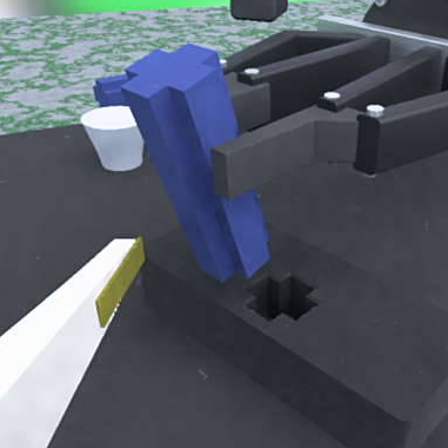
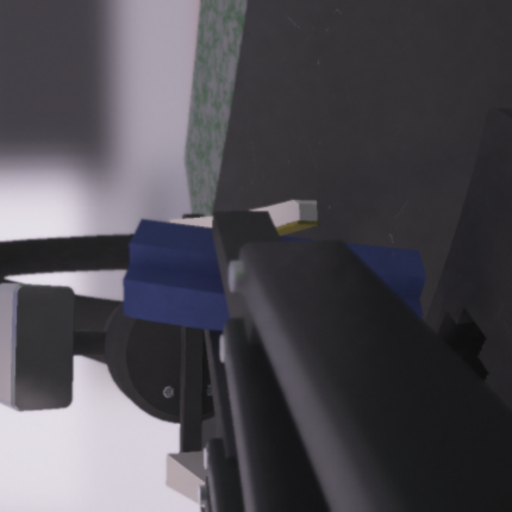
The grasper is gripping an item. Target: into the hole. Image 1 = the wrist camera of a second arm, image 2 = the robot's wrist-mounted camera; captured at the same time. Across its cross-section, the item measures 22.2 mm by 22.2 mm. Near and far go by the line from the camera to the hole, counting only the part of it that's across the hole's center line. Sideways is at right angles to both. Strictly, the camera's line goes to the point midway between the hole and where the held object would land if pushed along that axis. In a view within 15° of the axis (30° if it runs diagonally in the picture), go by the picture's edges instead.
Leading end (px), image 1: (235, 254)
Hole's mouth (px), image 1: (281, 295)
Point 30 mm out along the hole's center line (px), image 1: (283, 218)
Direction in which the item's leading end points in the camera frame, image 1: [0.14, 0.65, 0.75]
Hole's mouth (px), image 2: (456, 357)
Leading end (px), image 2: (410, 301)
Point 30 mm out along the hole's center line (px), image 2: (348, 375)
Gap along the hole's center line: 0.014 m
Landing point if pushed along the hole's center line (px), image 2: (459, 295)
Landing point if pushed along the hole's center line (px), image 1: (236, 288)

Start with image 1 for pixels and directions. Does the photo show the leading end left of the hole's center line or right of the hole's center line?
Left

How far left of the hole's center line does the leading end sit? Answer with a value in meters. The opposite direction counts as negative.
0.015

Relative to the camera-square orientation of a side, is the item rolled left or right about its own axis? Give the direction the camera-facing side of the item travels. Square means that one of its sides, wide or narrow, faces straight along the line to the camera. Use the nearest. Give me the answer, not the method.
Right

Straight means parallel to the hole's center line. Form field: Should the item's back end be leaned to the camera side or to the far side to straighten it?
The back end should be leaned 13° to the far side.

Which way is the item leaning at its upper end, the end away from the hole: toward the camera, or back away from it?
Toward the camera

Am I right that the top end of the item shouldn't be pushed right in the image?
No

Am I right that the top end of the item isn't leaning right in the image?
Yes

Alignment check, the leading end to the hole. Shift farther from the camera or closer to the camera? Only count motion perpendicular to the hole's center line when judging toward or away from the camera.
Closer

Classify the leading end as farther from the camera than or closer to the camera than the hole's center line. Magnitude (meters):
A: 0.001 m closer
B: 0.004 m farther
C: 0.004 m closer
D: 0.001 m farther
B

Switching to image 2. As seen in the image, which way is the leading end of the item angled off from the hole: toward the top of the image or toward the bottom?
bottom

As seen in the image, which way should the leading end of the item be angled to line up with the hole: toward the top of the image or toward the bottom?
top
